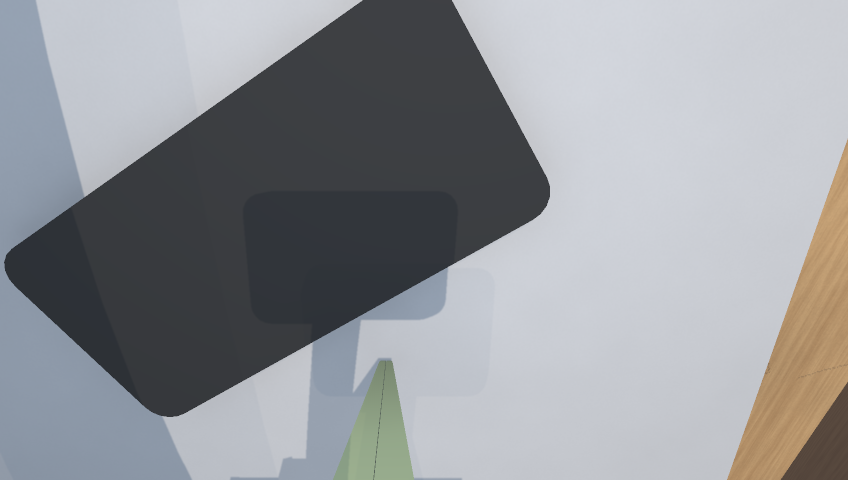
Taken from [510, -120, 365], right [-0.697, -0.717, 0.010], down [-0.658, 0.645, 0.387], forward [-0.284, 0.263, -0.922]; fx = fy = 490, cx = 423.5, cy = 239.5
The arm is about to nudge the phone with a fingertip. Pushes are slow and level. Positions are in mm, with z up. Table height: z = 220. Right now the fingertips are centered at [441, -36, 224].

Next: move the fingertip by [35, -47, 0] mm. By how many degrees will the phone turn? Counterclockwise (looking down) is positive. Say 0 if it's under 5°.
17
